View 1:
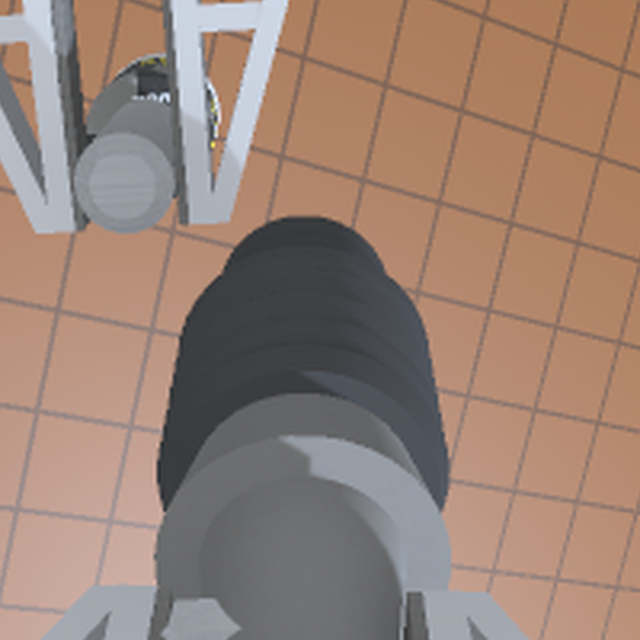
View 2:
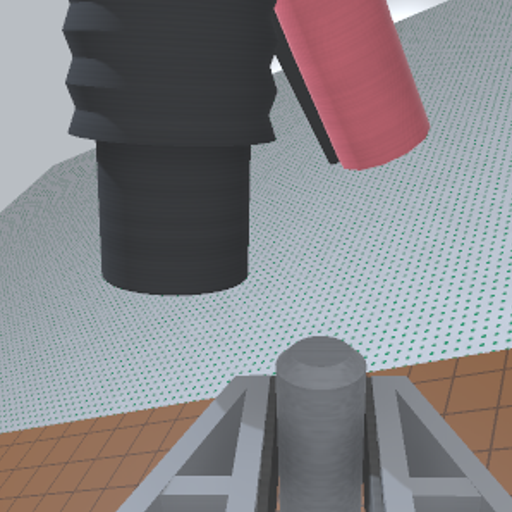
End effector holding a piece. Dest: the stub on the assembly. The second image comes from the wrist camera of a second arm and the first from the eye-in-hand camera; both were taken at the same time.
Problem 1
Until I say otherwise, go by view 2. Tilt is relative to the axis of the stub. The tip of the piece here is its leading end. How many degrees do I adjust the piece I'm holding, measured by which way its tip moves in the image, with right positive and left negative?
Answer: 4°
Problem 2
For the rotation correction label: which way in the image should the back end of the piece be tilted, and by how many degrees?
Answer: Left, 4°
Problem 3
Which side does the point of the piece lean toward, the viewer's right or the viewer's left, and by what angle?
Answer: The viewer's left, 4°
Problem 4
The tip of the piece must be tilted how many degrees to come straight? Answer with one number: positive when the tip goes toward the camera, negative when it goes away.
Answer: -9°
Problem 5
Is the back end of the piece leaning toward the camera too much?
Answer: No
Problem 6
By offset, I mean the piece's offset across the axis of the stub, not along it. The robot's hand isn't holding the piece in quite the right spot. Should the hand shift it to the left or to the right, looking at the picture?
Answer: It should shift it to the right.
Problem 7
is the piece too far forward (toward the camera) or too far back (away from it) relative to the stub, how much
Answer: too far back, 13 mm
